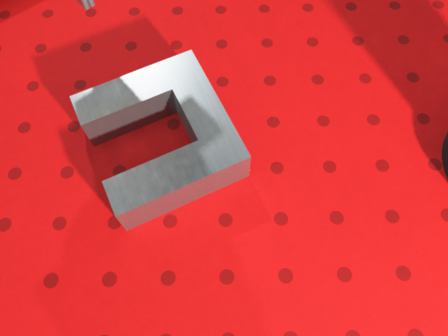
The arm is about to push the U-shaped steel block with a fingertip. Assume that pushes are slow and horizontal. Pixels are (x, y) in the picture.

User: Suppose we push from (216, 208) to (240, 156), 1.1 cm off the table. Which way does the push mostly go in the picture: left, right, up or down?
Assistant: up

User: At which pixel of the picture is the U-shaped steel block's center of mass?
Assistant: (168, 133)

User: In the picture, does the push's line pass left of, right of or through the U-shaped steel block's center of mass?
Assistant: Right of it

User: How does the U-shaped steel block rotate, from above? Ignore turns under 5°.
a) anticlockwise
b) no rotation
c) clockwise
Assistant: a
